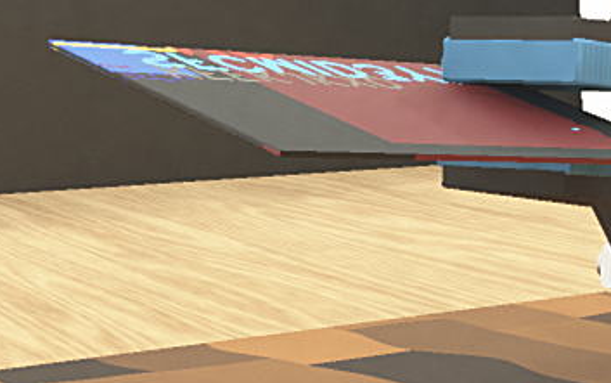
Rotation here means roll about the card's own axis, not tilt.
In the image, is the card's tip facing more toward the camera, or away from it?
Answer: Toward
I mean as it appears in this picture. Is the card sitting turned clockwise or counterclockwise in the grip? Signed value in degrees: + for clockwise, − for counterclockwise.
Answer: 15
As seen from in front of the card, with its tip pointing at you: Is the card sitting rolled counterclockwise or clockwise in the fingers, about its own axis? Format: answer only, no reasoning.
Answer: Clockwise
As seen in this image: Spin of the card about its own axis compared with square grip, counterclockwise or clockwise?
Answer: Clockwise
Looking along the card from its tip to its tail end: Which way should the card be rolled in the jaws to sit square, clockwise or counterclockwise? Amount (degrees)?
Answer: 15° counterclockwise
